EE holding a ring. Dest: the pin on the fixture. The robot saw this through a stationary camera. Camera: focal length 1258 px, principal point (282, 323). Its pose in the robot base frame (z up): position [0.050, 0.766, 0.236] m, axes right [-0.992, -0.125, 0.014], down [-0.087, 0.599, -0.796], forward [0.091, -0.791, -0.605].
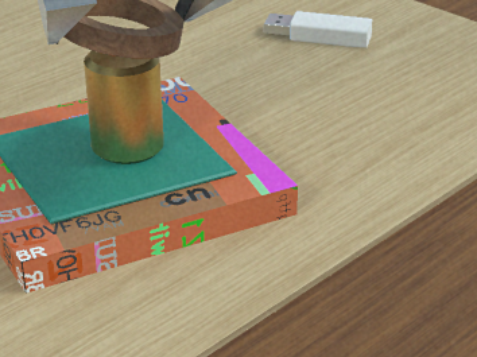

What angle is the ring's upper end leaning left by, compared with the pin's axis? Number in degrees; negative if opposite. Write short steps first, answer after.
Leading end at (117, 33)
10 mm back along its center line: (121, 4)
If it were straight, that would be at (115, 5)
The difference has a component of 6.3 px right
At about 3.04 px/mm, that's 6.3 / 3.04 = 2.1 mm
Its upper end leans asin(2.1 / 10) = 12° that way, so its leading end points left
=> -12
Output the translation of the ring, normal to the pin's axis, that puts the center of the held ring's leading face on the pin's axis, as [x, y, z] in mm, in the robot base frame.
[-1.6, 2.3, 0.0]
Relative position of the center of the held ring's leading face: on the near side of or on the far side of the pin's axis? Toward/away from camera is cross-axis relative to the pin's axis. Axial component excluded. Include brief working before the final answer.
Leading end at (117, 33), pin at (121, 54)
Gap along the axis ≈ 6.4 mm
Pushed straight on, it lands at (118, 50)
Its miss has a component of 3.4 px to the far side
Scale that way ≈ 1.28 px/mm
Offset = 3.4 / 1.28 = 2.7 mm
=> far side
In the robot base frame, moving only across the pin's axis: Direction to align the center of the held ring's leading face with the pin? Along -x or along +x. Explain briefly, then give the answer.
Move right ≈ 1.0 mm, along [-0.97, -0.25, 0.00]
Move to the far side ≈ -2.6 mm, along [0.25, -0.97, 0.00]
x: 1.0 × -0.97 + -2.6 × 0.25 = -1.6 mm
=> -x
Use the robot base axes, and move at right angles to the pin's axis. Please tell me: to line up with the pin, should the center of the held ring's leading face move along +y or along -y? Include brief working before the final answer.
Move right ≈ 1.0 mm, along [-0.97, -0.25, 0.00]
Move to the far side ≈ -2.6 mm, along [0.25, -0.97, 0.00]
y: 1.0 × -0.25 + -2.6 × -0.97 = 2.3 mm
=> +y
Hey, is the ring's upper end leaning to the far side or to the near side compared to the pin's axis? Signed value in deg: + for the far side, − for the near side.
4
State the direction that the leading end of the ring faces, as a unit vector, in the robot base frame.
[0.19, 0.11, -0.98]
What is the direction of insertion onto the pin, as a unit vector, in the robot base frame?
[0.00, 0.00, -1.00]
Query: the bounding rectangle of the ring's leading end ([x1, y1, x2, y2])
[53, 9, 179, 58]
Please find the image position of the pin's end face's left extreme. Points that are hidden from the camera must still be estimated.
(89, 55)
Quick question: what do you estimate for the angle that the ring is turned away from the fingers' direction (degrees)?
46
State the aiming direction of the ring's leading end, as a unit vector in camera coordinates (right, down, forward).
[-0.21, 0.83, 0.52]
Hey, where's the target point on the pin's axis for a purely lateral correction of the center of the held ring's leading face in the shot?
(120, 36)
